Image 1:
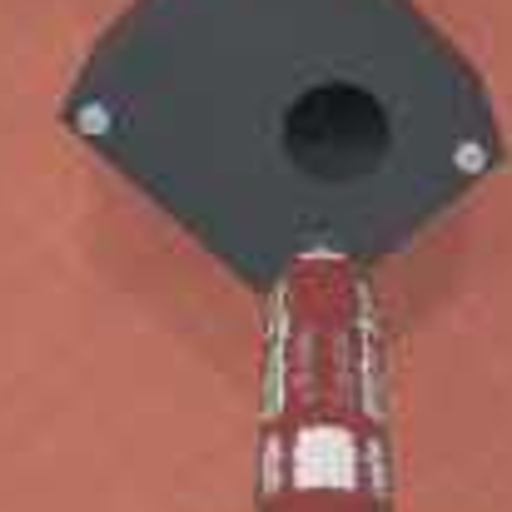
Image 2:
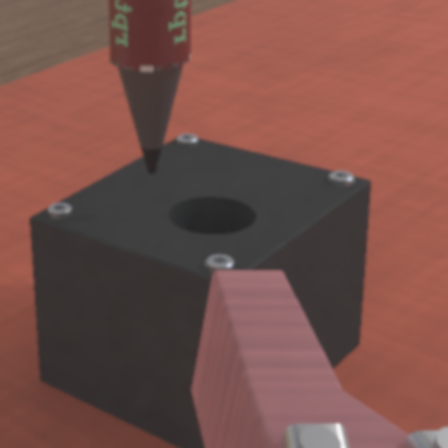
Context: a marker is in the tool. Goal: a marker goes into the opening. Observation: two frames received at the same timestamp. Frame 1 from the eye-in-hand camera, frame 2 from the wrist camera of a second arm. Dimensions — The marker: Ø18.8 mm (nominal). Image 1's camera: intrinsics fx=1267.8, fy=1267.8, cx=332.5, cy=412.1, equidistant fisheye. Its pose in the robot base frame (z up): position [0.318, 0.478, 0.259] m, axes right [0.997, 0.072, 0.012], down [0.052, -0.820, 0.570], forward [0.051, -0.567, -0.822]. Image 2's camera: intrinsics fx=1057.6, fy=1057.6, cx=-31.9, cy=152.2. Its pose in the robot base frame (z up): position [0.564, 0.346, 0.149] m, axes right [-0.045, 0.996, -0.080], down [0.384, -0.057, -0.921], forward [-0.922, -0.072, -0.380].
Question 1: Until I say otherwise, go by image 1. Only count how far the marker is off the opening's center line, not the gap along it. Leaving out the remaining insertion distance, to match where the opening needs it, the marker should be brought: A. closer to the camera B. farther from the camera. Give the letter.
A

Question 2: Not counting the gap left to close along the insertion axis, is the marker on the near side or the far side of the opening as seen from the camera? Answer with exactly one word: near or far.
far

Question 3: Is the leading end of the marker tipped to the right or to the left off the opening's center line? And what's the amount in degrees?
0 degrees

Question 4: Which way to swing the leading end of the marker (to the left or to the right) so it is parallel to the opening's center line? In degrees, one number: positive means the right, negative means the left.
0
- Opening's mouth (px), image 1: [336, 133]
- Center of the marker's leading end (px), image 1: [321, 225]
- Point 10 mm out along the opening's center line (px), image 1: [337, 154]
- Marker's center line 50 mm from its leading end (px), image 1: [322, 366]
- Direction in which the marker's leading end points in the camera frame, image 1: [-0.01, -0.57, 0.82]
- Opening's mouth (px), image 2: [212, 215]
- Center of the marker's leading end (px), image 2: [151, 172]
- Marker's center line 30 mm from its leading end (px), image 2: [150, 55]
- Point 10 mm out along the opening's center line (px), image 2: [212, 177]
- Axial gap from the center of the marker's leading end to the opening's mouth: 11.4 mm
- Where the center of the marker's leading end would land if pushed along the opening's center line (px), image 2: [152, 214]
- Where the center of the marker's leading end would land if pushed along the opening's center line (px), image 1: [320, 199]

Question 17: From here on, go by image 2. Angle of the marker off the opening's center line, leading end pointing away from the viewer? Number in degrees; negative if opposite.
0
